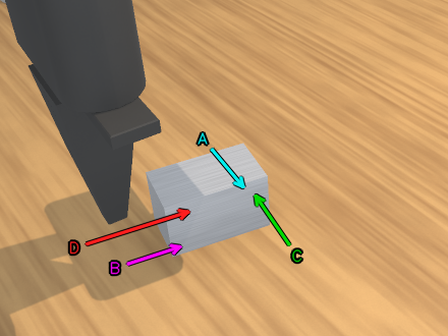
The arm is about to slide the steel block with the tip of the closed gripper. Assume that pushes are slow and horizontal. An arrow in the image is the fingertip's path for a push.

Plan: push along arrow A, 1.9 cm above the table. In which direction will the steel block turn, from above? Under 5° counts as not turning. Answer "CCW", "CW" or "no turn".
CW
